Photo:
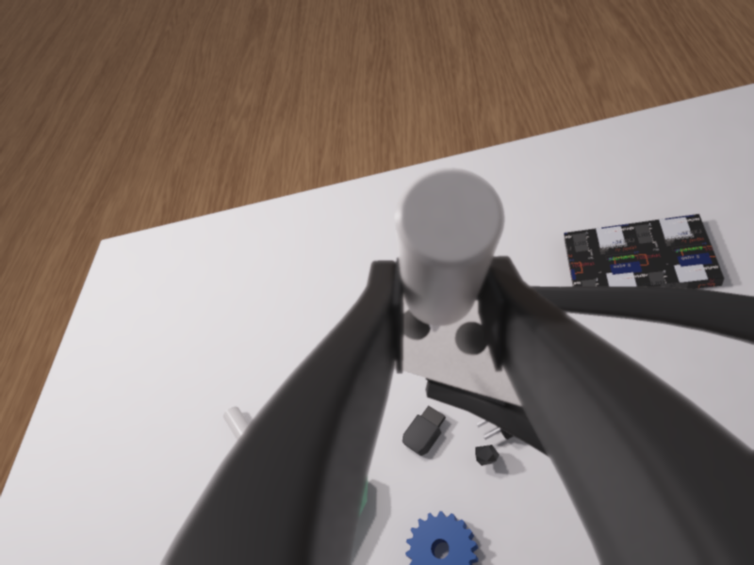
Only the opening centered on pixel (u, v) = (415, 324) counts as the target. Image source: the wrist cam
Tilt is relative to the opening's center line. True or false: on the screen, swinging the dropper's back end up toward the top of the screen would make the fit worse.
True
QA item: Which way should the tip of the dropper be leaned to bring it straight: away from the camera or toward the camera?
The tip should be leaned 18° toward the camera.
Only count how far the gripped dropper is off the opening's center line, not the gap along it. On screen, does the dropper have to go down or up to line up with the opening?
Up
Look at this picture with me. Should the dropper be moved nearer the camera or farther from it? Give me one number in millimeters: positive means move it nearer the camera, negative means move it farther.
-9.2 mm
